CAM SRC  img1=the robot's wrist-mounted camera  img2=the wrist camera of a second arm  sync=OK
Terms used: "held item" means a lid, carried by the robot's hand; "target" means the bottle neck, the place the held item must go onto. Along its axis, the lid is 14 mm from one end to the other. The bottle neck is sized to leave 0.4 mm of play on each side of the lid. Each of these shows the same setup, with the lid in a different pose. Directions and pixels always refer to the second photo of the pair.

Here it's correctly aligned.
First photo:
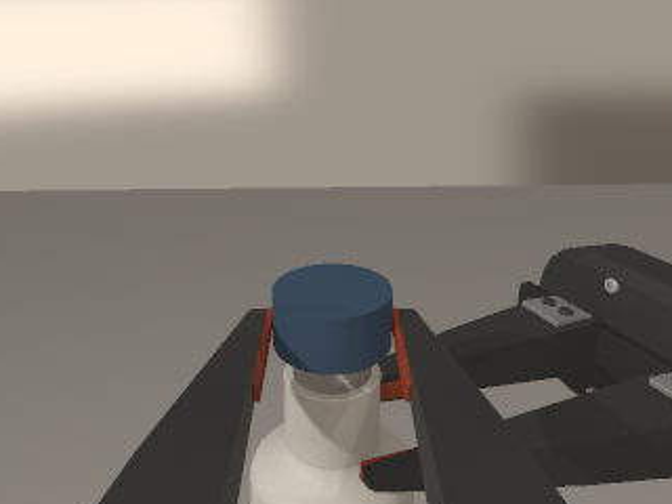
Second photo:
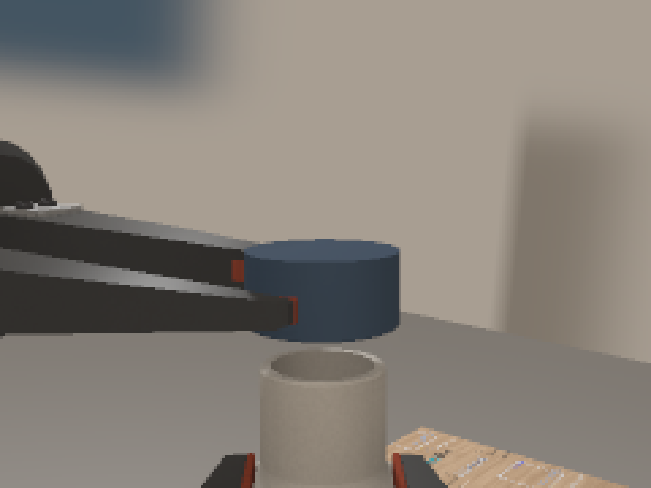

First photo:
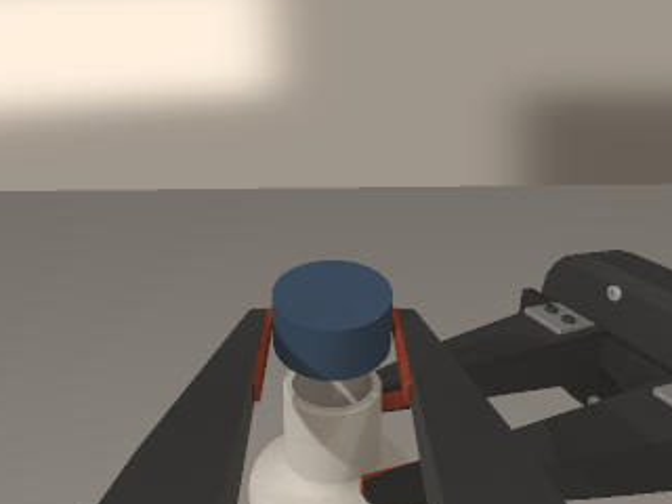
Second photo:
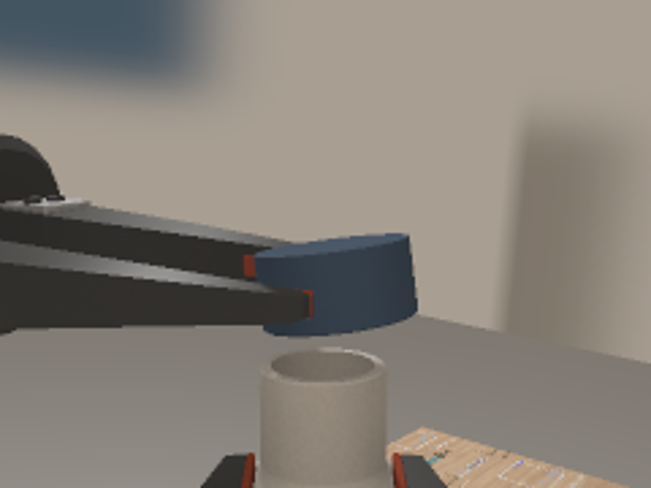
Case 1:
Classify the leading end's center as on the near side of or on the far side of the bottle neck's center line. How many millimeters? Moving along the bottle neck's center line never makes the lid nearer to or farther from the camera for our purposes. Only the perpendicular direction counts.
near side, 2 mm

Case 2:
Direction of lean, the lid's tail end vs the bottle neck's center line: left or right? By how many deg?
left, 7.0 degrees
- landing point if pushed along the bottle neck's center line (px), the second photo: (340, 366)

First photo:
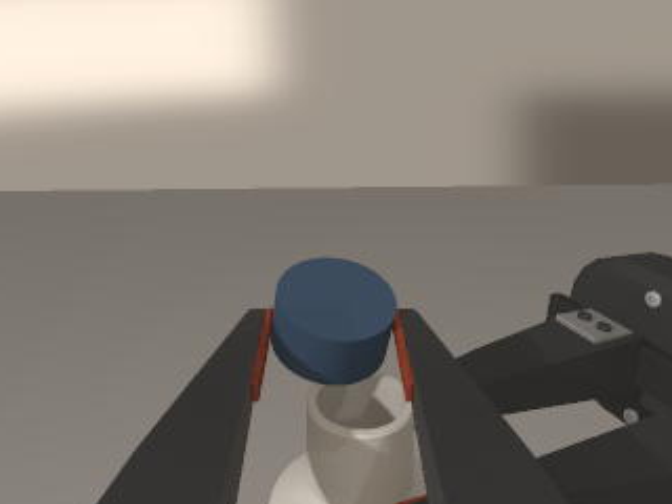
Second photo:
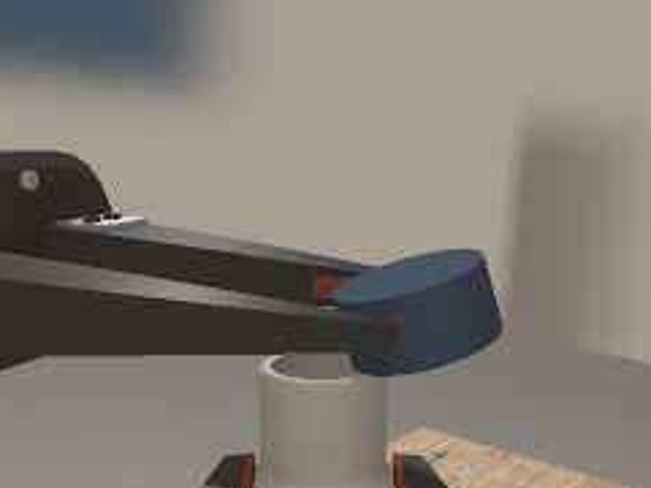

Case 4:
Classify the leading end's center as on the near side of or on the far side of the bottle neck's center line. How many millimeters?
0 mm

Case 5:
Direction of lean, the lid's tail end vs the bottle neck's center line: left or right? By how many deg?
left, 15.9 degrees
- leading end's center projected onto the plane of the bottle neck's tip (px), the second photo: (426, 366)
